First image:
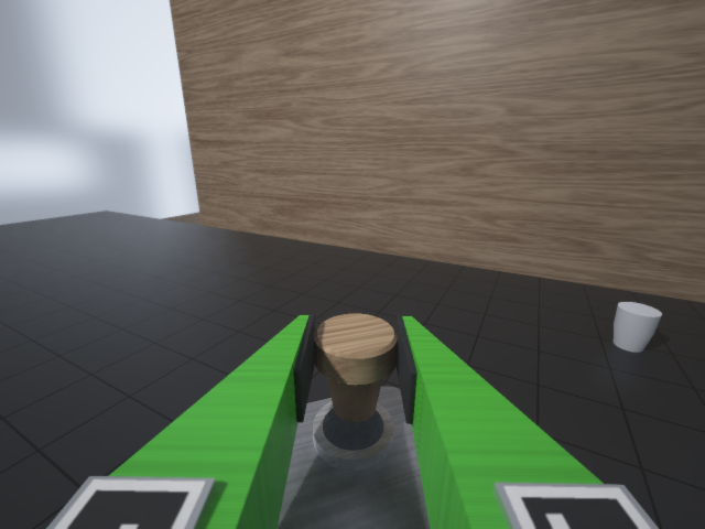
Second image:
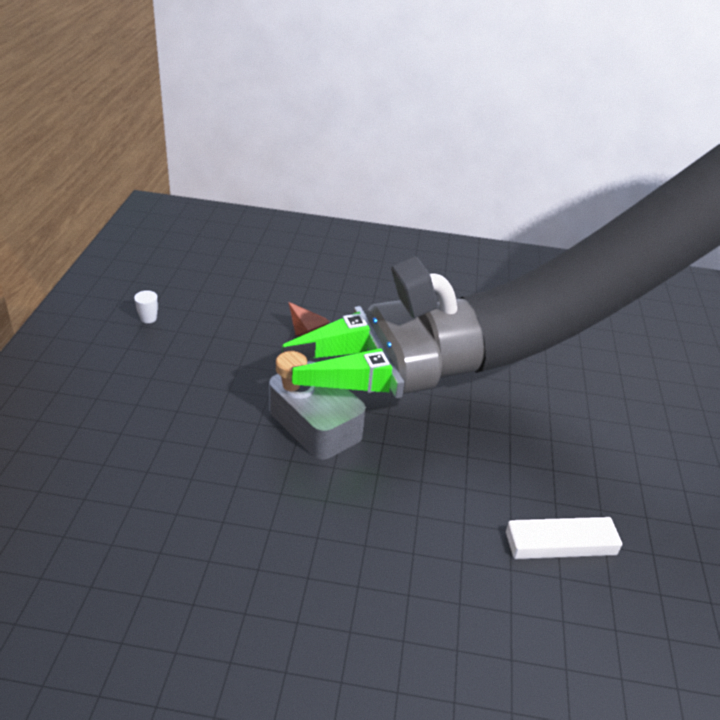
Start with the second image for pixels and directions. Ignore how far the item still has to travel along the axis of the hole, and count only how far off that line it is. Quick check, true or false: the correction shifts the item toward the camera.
False

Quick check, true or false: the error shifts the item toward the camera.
True

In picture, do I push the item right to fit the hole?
Yes
